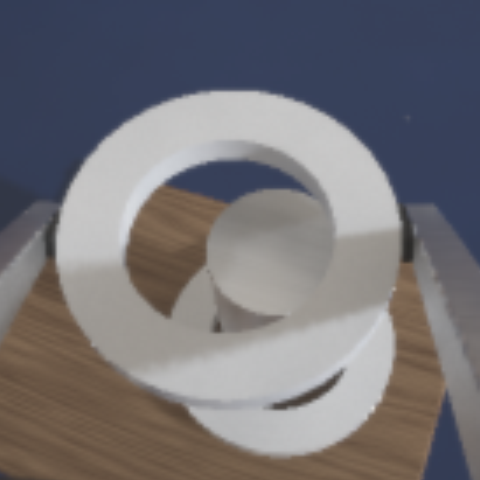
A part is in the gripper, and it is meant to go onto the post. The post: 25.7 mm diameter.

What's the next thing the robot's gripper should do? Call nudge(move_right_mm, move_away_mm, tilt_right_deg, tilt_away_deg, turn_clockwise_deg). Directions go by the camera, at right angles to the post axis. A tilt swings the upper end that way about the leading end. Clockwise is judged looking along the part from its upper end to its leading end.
nudge(8.1, 5.7, 0, 0, 0)
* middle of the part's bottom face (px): (229, 247)
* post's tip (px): (276, 249)
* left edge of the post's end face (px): (206, 255)
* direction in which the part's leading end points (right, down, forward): [0.00, 0.60, 0.80]
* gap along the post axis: 14 mm
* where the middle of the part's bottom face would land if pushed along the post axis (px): (234, 282)
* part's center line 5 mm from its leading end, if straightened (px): (227, 234)
